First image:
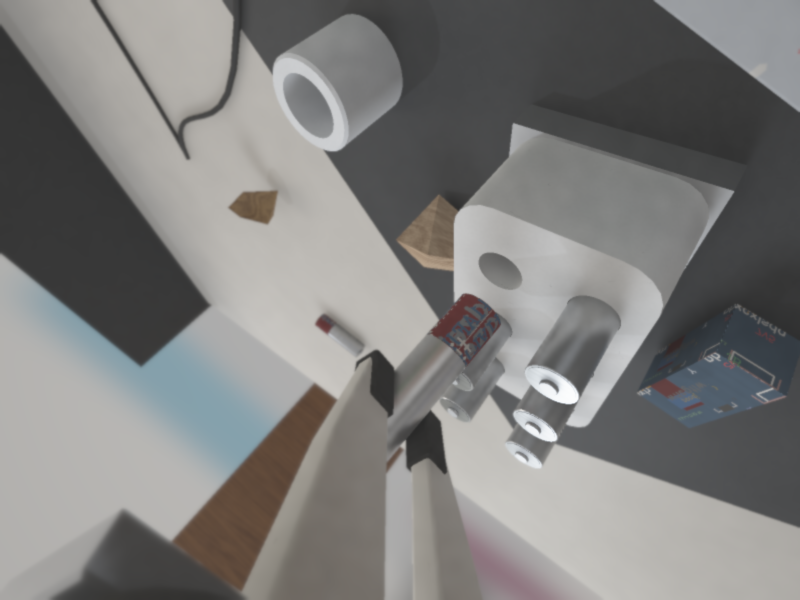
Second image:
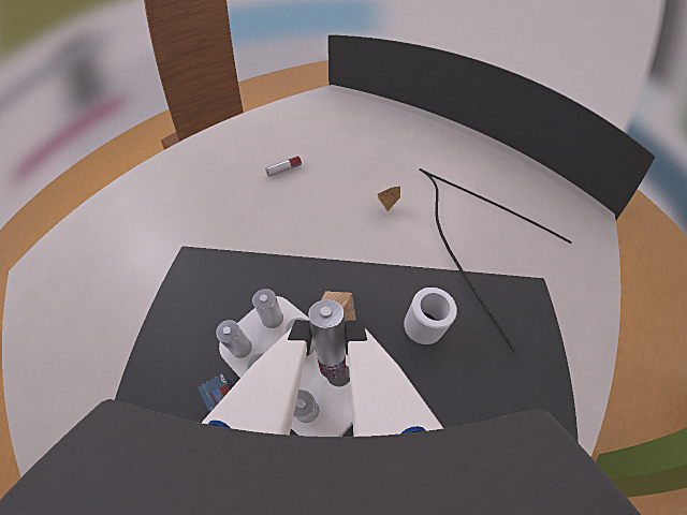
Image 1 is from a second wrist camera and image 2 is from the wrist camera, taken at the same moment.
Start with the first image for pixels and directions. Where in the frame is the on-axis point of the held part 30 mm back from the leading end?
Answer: (413, 387)
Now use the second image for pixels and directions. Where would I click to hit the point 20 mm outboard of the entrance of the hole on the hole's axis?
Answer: (339, 365)
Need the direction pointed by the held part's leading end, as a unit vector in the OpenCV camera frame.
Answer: [0.04, 0.74, 0.67]
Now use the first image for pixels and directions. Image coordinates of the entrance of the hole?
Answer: (499, 271)
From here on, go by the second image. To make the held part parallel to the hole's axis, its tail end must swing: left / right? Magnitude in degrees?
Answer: right, 2 deg
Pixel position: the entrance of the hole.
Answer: (339, 374)
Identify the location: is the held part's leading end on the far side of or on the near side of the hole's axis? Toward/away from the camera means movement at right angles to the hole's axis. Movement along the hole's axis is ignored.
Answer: far side
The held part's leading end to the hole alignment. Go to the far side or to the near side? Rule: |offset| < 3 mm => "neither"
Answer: neither
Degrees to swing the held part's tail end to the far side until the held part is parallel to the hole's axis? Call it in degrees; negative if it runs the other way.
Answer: -9
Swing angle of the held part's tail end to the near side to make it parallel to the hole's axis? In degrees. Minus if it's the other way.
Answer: 9
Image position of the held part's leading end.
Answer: (332, 367)
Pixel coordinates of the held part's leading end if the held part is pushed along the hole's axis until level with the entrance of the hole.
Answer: (333, 373)
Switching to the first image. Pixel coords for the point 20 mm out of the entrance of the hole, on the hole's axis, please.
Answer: (463, 318)
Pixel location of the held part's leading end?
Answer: (481, 309)
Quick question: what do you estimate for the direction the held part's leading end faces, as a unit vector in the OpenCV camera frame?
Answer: [0.66, -0.70, 0.27]
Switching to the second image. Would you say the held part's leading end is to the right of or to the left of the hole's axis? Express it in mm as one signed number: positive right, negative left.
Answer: -3
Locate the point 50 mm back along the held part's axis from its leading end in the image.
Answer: (326, 312)
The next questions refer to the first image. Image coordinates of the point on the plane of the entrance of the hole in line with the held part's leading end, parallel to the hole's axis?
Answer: (503, 280)
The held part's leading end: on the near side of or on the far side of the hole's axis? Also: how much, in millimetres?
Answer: far side, 3 mm
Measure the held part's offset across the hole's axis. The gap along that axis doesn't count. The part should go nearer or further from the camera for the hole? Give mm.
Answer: Nearer, 3 mm.
